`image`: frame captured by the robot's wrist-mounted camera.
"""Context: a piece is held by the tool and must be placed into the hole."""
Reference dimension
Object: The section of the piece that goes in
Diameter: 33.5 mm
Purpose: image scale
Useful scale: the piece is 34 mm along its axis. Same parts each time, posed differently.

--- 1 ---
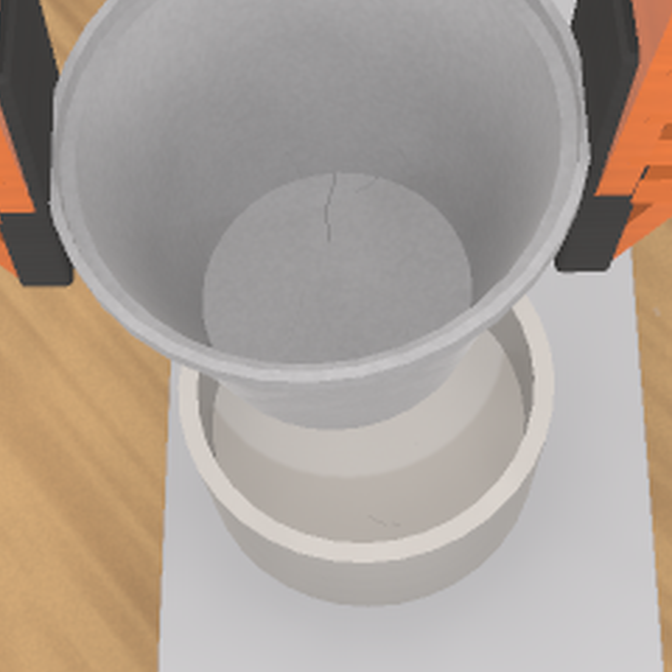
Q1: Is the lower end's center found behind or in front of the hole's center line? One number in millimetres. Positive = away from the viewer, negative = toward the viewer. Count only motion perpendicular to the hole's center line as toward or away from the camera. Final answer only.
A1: +2.1
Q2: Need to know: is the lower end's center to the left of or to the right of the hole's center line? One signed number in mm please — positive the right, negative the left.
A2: -2.4
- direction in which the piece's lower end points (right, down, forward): [0.12, 0.27, 0.95]
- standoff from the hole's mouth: 21.2 mm

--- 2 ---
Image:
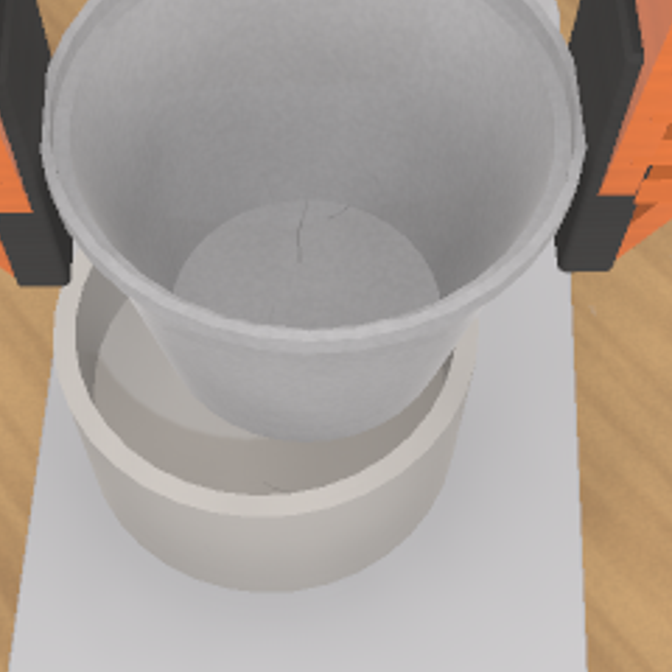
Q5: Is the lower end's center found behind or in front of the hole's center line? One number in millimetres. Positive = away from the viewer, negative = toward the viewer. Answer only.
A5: +0.3
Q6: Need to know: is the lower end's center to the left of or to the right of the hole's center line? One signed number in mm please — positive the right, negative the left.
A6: +4.8
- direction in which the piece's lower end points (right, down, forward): [0.02, 0.40, 0.92]
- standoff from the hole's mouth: 0.6 mm

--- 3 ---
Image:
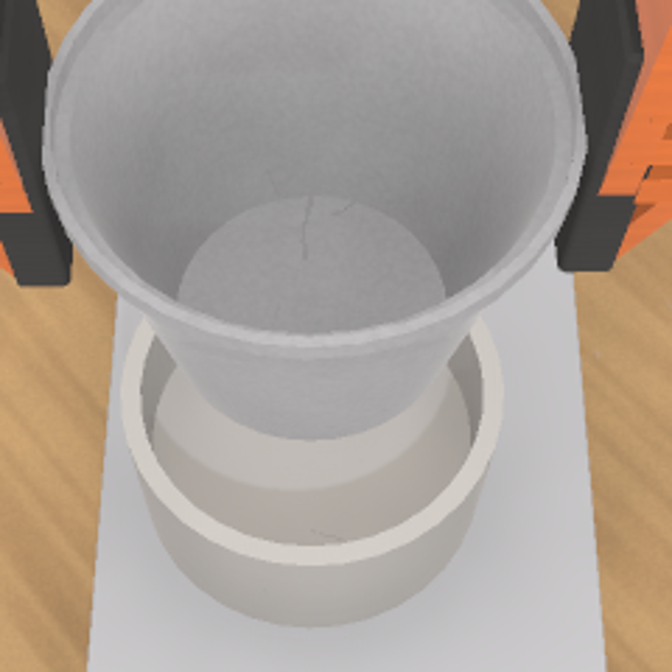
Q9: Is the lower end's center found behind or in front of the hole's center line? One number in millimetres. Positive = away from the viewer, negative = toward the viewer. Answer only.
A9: 0.0
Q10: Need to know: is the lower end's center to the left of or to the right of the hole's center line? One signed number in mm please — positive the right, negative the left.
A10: 0.0
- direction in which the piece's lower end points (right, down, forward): [0.04, 0.38, 0.92]
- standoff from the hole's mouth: 18.0 mm

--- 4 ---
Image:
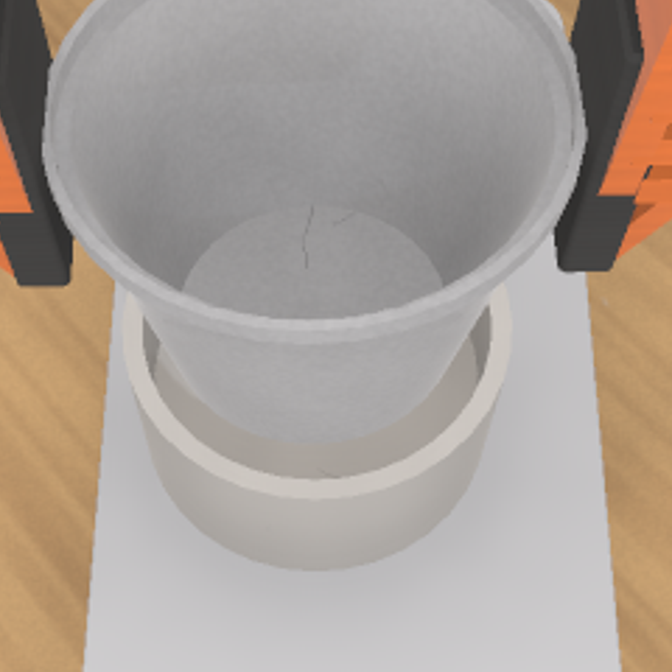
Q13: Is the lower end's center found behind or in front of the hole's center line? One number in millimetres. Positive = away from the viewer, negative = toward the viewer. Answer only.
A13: -7.3
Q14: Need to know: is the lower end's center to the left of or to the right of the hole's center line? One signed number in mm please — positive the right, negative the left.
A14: -0.4
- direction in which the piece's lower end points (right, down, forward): [0.04, 0.43, 0.90]
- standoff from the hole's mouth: 12.3 mm

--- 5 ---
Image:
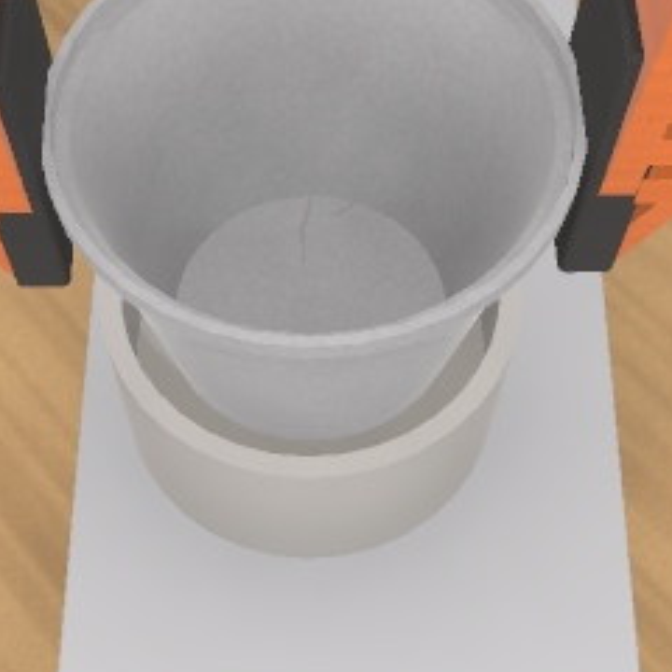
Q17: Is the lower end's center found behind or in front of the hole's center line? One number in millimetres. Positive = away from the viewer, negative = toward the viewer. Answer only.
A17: -3.8
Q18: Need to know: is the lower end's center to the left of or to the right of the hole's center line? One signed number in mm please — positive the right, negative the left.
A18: +0.1
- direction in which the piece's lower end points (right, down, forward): [0.03, 0.38, 0.92]
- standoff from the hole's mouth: 0.2 mm

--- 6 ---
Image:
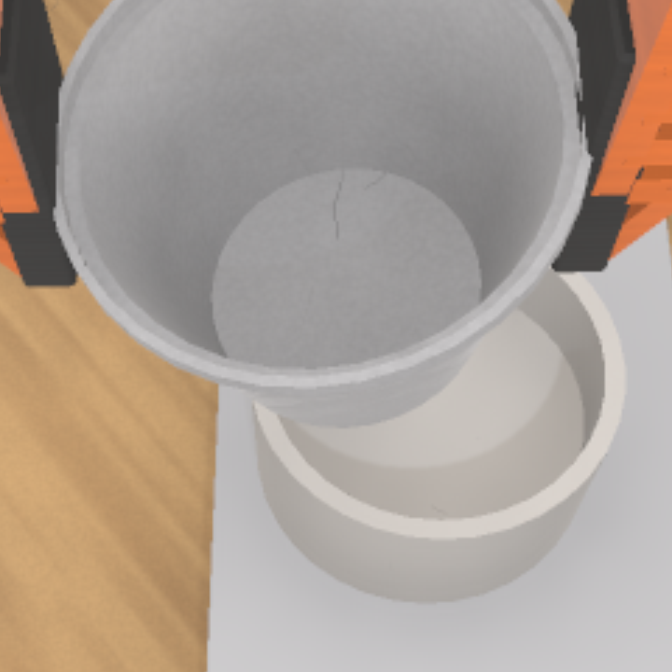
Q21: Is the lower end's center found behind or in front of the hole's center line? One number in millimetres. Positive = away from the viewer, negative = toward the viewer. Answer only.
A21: -3.8
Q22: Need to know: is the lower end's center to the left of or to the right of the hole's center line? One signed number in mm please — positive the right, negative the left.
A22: -12.3
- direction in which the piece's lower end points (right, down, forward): [0.15, 0.26, 0.96]
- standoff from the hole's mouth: 21.0 mm

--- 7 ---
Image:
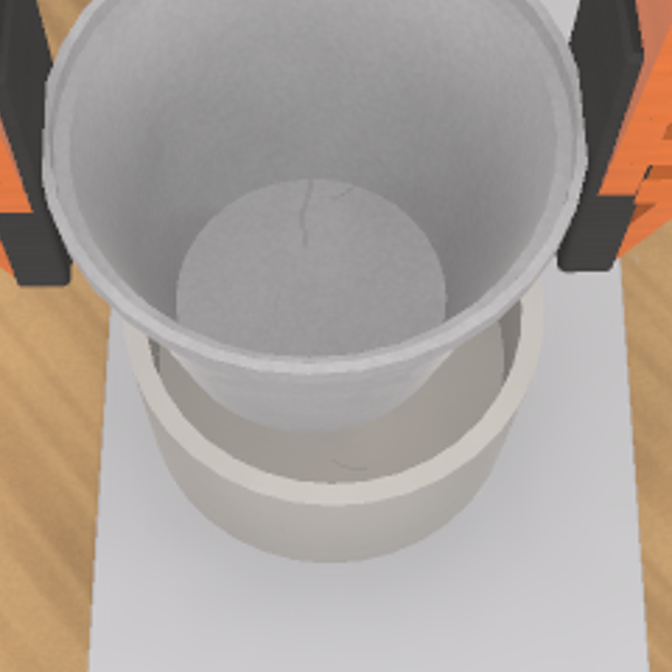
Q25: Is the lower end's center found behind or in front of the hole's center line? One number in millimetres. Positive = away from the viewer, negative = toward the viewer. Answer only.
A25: -0.4
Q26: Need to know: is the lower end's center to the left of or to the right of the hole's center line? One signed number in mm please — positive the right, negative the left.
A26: -2.6
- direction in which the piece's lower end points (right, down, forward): [0.03, 0.30, 0.95]
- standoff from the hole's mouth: 2.1 mm

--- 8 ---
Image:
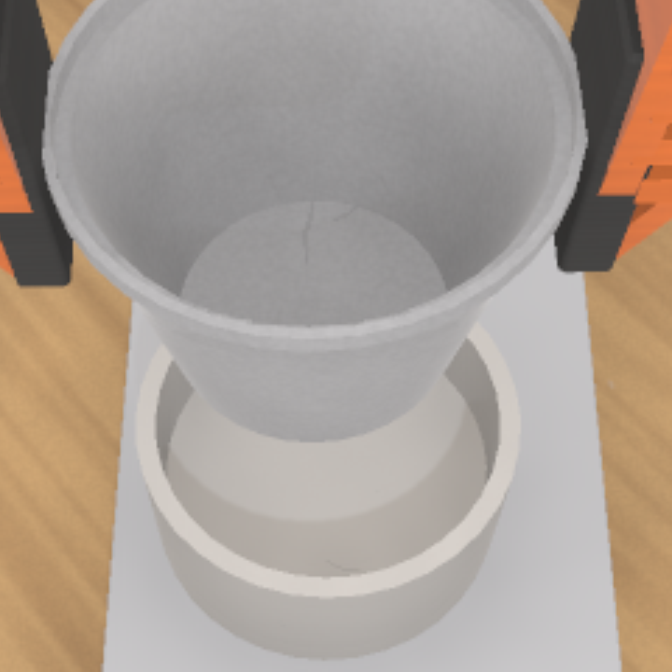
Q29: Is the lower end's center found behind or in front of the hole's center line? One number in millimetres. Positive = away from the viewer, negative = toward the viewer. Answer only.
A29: +3.0
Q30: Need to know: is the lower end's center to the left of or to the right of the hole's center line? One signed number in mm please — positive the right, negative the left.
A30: -1.8
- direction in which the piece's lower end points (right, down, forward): [0.04, 0.41, 0.91]
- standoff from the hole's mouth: 19.0 mm
